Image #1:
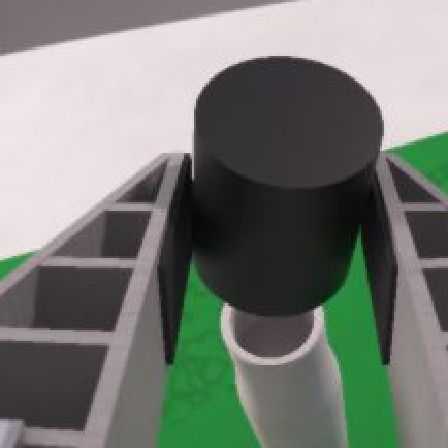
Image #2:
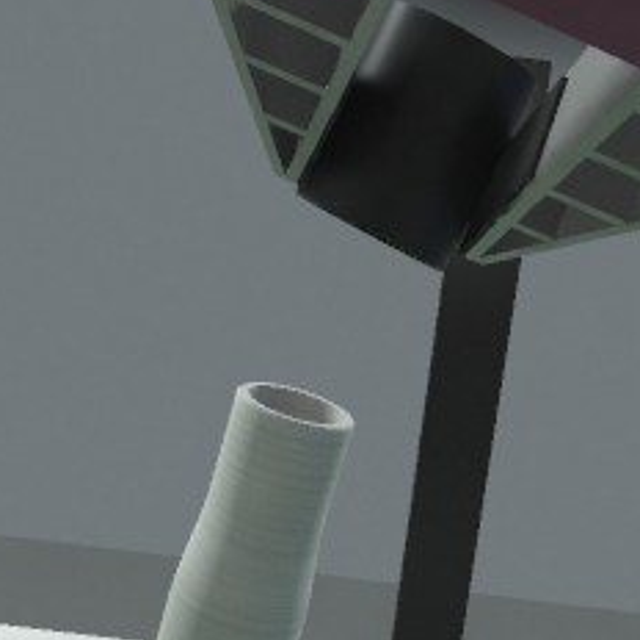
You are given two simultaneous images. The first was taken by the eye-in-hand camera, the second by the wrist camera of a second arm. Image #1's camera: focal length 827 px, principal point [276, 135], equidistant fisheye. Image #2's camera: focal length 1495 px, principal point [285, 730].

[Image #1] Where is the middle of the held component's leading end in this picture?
[271, 250]
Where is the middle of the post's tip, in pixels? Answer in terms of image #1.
[271, 319]
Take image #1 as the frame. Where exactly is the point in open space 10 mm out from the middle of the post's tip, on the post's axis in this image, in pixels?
[265, 296]
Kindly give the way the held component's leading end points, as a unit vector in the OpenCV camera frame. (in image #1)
[-0.09, 0.71, 0.70]
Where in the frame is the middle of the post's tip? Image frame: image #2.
[296, 404]
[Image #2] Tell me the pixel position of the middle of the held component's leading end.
[369, 233]
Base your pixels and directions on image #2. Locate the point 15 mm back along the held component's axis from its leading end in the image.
[415, 140]
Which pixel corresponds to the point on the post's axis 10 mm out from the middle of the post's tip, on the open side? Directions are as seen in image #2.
[314, 345]
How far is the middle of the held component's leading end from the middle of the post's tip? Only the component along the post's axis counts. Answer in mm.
29.1 mm
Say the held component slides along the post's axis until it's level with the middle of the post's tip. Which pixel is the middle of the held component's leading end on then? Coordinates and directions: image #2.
[315, 411]
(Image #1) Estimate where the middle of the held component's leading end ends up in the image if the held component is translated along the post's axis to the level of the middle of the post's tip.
[288, 323]
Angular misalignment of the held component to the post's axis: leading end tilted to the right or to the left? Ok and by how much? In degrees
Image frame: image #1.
left, 12.6 degrees
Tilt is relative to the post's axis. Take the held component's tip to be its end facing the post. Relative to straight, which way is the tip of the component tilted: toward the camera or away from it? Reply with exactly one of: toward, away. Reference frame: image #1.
toward
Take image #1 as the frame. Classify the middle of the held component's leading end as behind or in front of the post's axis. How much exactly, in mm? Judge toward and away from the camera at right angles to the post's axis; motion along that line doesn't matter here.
in front, 1.7 mm
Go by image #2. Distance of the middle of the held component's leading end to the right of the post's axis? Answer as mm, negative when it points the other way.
3.2
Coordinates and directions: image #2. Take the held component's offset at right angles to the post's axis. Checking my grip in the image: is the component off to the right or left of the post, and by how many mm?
Right, 3.2 mm
